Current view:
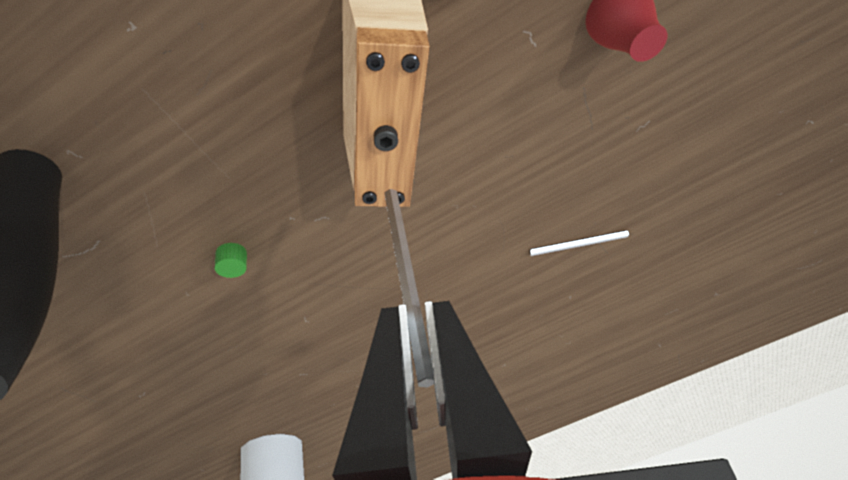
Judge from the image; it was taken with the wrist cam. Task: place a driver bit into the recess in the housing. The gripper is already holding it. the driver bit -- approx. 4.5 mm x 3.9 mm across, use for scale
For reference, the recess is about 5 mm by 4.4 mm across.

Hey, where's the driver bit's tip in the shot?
(390, 193)
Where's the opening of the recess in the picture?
(386, 142)
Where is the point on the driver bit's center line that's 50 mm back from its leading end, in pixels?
(415, 324)
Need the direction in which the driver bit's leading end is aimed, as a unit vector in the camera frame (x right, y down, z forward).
[-0.16, -0.71, 0.69]
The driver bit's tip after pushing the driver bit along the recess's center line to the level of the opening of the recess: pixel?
(386, 142)
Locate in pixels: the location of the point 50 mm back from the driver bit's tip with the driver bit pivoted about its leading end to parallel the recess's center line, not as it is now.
(402, 329)
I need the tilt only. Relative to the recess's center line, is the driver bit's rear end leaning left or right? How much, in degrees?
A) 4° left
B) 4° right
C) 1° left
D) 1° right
B
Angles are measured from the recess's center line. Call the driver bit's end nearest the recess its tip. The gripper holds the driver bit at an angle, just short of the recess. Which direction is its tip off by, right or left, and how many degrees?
Left, 4 degrees
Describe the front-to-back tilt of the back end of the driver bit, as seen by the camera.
Leaning toward the camera
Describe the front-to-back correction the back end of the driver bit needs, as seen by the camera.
Leaning away from the camera
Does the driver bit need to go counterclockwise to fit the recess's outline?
No
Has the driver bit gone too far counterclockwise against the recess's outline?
Yes
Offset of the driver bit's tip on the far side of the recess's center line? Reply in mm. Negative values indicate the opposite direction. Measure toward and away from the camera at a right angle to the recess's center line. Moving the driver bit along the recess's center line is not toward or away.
-0.1
